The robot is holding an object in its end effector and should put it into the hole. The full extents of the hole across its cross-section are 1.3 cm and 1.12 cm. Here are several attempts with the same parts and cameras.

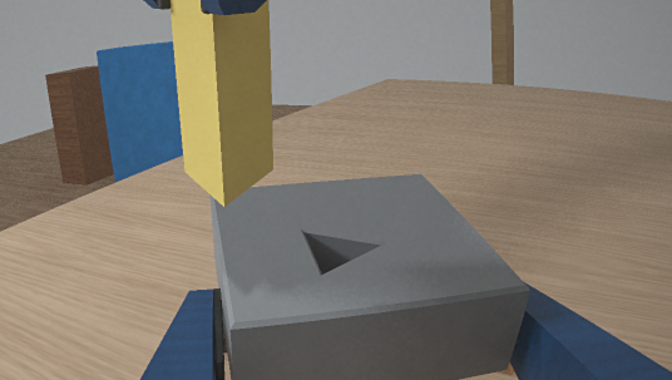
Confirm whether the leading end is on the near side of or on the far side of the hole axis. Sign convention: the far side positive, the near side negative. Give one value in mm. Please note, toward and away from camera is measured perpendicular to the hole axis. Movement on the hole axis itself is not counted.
-10
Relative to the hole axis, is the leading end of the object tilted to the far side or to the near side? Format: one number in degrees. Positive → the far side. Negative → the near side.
2
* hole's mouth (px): (336, 247)
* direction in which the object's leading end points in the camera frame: [0.06, 0.86, 0.51]

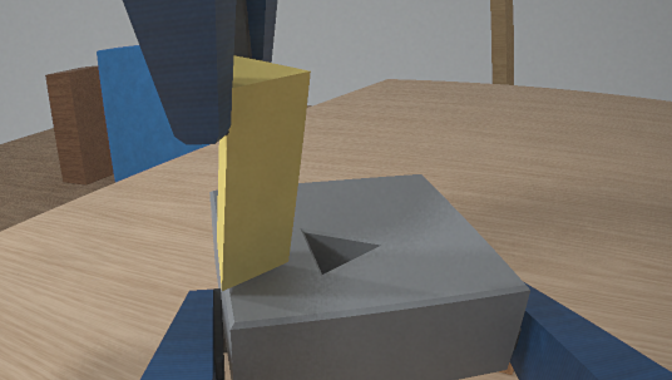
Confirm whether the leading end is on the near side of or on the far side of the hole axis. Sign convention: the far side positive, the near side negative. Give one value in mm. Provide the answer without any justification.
-7
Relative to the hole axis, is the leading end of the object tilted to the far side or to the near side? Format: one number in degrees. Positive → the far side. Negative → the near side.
8
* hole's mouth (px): (336, 247)
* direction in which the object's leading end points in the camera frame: [-0.02, 0.79, 0.61]

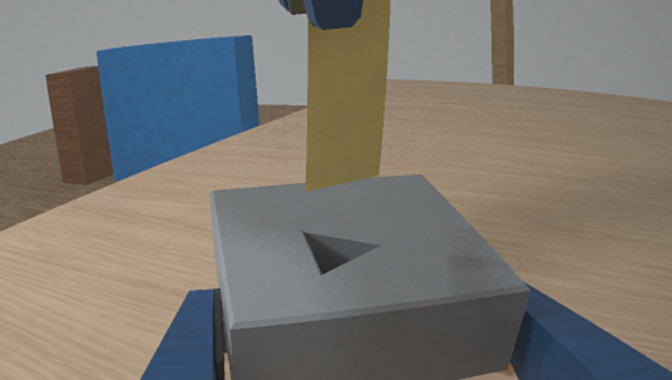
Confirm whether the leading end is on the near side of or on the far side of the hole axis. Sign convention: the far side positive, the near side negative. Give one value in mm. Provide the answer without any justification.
-2
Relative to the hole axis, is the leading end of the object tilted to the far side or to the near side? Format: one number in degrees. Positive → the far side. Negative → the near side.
4
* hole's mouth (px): (336, 247)
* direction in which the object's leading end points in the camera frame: [0.05, 0.84, 0.54]

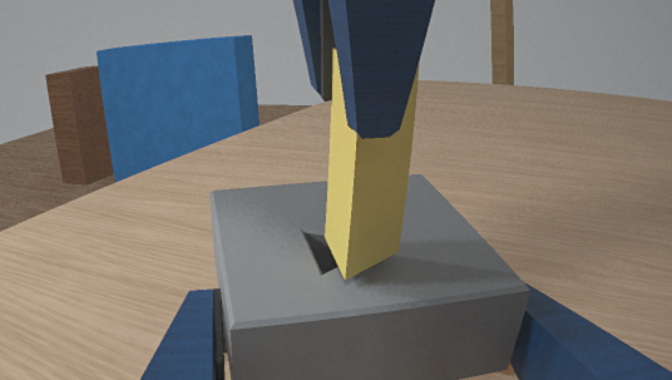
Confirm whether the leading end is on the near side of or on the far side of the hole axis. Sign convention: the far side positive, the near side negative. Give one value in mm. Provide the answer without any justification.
-4
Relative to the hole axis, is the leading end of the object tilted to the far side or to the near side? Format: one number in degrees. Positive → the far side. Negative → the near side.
1
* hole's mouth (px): (336, 247)
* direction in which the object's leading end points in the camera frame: [0.04, 0.86, 0.50]

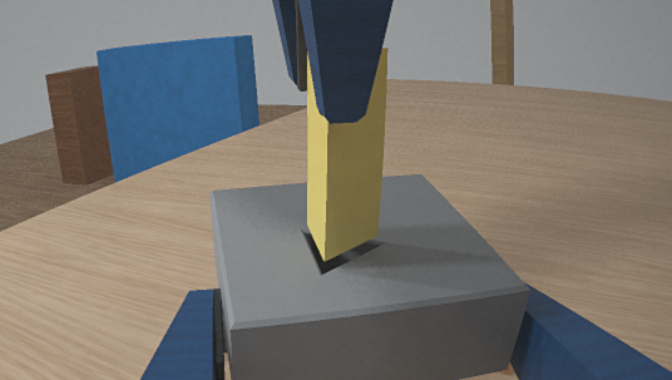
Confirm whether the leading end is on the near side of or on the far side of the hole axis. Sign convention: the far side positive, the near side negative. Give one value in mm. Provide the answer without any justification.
0
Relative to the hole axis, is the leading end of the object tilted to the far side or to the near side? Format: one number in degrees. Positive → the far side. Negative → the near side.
0
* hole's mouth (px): (336, 247)
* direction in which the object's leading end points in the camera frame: [0.06, 0.88, 0.48]
